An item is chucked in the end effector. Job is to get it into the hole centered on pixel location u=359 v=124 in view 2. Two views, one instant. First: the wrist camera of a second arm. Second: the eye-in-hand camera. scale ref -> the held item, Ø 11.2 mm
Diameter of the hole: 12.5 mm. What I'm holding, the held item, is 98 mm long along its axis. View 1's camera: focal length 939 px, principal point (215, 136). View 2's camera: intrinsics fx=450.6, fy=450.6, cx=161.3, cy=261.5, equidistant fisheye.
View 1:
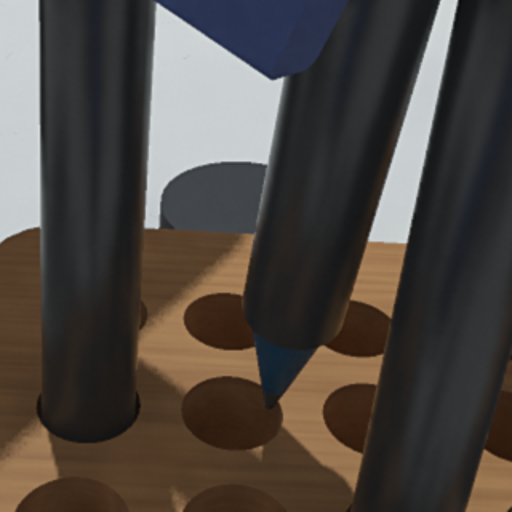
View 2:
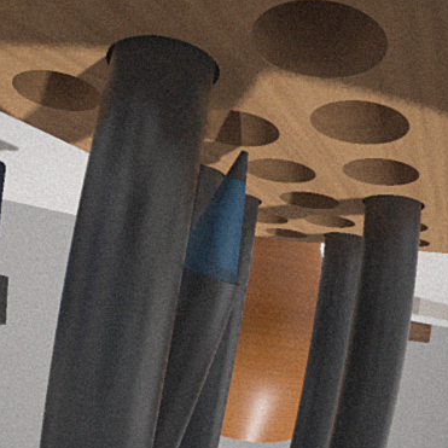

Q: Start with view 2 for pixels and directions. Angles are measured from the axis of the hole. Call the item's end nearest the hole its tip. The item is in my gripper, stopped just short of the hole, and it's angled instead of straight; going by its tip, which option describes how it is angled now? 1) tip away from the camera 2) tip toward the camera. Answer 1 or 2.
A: 2
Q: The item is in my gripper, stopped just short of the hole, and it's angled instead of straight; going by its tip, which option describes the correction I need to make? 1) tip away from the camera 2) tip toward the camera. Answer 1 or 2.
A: 1
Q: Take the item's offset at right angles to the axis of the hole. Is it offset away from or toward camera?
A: Away
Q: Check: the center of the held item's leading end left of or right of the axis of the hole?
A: left
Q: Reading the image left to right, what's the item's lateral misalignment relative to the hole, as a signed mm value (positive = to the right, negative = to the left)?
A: -15.0 mm
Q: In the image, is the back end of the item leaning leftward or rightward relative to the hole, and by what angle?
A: Leftward, 11°
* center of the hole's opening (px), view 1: (228, 320)
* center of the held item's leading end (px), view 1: (269, 405)
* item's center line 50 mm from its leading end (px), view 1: (350, 73)
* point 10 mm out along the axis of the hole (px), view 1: (234, 260)
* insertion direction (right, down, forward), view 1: [-0.08, 0.88, 0.46]
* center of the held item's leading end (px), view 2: (244, 151)
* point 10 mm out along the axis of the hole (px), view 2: (355, 202)
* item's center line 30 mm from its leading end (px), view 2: (176, 347)
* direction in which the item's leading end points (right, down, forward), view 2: [0.33, -0.94, -0.07]
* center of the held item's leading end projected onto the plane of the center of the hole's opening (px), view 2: (246, 141)
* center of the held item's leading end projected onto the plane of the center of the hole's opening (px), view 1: (267, 415)
